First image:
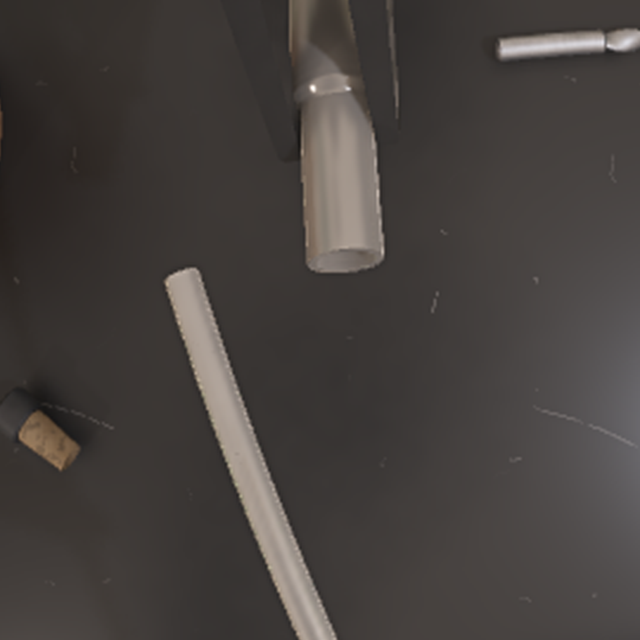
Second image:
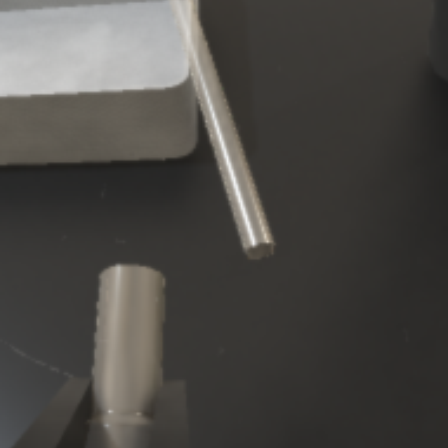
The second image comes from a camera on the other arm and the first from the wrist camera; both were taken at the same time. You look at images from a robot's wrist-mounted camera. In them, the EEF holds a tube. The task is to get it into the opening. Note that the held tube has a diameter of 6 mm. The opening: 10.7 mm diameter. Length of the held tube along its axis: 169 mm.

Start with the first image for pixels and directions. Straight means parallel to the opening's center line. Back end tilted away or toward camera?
away
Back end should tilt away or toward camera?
toward
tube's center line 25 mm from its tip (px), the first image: (227, 413)
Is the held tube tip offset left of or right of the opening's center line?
left
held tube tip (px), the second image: (260, 250)
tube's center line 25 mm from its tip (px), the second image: (230, 156)
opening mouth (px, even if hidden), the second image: (132, 278)
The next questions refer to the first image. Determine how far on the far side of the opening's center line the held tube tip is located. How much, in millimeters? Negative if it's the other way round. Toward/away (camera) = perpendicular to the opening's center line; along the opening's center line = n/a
-3.8
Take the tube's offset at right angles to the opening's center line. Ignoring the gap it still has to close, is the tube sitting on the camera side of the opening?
Yes
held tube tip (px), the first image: (181, 276)
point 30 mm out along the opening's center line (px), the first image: (361, 427)
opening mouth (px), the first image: (345, 261)
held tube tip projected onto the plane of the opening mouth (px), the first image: (181, 271)
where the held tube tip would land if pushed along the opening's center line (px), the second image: (260, 255)
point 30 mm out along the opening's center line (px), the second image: (139, 159)
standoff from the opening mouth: 0.9 mm
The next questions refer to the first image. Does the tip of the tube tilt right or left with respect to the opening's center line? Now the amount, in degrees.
14° left
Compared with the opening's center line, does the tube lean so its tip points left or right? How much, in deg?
14° left
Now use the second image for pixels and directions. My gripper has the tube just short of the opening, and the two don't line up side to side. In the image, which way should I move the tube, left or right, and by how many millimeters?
Left, 26.0 mm
